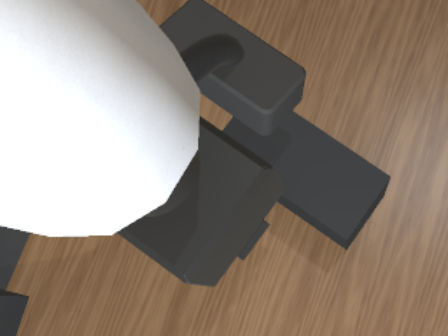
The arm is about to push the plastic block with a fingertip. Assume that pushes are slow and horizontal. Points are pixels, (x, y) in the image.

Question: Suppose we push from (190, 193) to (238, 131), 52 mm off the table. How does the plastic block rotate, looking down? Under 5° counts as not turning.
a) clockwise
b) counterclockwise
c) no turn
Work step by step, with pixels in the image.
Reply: In the image, it goes mostly up.
The center of mass is at (304, 172). Projected to the push's height, it's at (301, 165).
The push's line passes left of the center of mass.
Pushing up, left of the center of mass, turns it clockwise.
Answer: a
